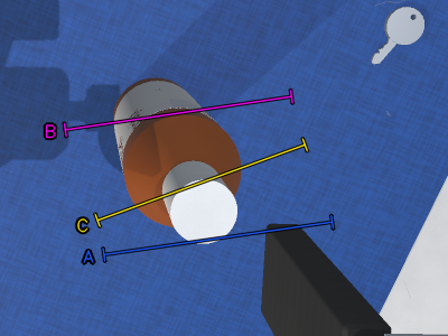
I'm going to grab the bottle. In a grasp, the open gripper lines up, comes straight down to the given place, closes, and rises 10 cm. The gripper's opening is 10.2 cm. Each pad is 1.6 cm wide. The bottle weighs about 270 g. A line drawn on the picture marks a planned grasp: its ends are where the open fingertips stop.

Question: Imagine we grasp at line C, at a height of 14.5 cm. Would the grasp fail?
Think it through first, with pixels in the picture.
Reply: Open fingertips: (97, 220) and (304, 144)
Way in: clear.
The fingers overlap it by 2.7 cm from their tips.
Width at the pads: 2.8 cm
Once gripped, the pads press on it head-on.
Weight: about 270 g
Center of mass: (168, 145), 0.1 cm horizontally from the middle of where it's gripped
The pads can hold that.
Answer: No.
